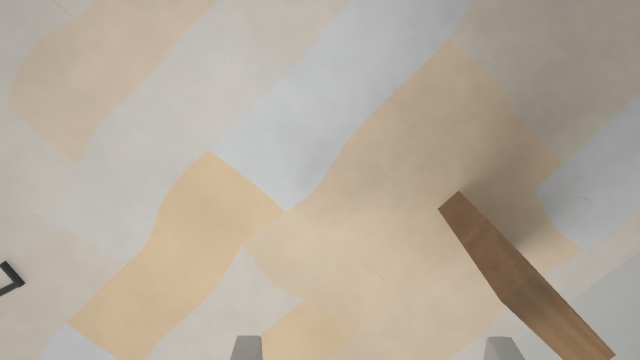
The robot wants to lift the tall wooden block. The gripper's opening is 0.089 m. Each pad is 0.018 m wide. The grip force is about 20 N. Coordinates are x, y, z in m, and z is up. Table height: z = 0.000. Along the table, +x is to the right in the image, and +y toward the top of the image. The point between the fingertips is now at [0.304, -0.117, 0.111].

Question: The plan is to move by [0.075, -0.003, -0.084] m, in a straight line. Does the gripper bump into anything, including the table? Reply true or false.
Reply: true
